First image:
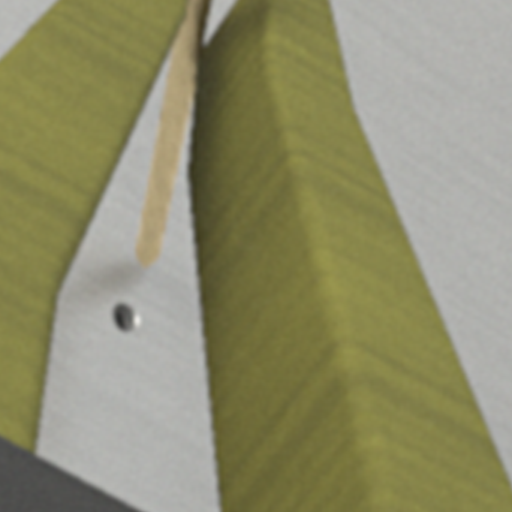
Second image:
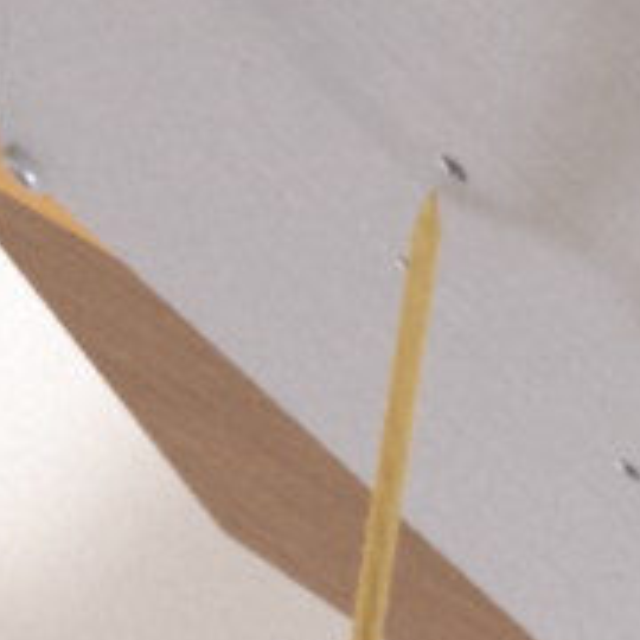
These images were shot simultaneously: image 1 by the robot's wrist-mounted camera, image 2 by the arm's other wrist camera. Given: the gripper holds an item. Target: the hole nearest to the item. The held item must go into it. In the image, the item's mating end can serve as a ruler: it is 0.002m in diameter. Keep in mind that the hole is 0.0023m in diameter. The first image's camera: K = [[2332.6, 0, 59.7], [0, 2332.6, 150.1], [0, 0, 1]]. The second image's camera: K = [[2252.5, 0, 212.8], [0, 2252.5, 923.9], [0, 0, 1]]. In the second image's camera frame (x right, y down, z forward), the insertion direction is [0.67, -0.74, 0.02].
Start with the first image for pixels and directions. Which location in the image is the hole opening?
(125, 317)

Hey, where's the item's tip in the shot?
(144, 266)

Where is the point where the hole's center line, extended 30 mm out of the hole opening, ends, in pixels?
(387, 193)

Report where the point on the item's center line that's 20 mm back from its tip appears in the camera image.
(165, 159)

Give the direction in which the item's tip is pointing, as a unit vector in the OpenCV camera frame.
[-0.04, 0.43, 0.90]

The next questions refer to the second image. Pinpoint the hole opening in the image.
(452, 168)

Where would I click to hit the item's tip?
(433, 189)

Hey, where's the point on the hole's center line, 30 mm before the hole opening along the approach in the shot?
(151, 500)

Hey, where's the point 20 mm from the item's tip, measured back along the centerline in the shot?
(392, 466)

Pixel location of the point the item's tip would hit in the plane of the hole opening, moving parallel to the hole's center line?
(435, 186)

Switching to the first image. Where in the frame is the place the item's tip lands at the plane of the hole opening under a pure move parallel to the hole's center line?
(143, 267)

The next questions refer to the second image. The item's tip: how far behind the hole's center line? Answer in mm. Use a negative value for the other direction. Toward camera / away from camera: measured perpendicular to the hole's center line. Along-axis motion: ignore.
5.0

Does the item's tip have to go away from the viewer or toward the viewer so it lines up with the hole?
toward

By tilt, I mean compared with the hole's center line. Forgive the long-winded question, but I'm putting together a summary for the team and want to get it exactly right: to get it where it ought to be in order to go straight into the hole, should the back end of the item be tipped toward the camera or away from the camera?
Away

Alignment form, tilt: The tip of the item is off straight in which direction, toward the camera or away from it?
The tip is off straight by 13° away from the camera.

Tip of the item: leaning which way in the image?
Left

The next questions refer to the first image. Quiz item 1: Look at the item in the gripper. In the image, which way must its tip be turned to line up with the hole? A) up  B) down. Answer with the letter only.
A

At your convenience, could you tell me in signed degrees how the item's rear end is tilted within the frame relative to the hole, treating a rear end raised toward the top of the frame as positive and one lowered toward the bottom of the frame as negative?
+18°
